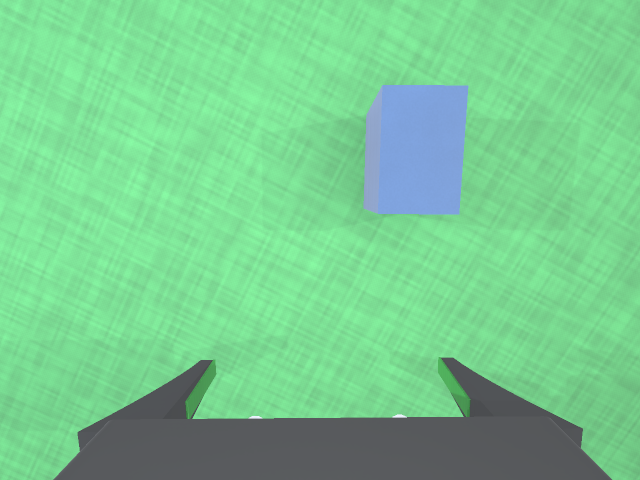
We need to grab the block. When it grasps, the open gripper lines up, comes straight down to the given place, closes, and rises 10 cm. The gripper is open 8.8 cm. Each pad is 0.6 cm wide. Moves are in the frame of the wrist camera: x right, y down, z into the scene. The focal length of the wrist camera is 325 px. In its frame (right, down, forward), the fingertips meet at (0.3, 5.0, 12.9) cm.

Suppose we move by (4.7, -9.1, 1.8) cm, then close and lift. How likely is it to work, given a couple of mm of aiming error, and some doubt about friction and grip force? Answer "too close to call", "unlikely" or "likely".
likely

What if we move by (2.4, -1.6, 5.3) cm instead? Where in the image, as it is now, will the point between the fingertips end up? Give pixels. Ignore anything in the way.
(367, 299)

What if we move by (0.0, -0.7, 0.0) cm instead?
(326, 348)

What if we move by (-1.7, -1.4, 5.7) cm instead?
(293, 302)

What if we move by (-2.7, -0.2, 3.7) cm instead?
(271, 334)
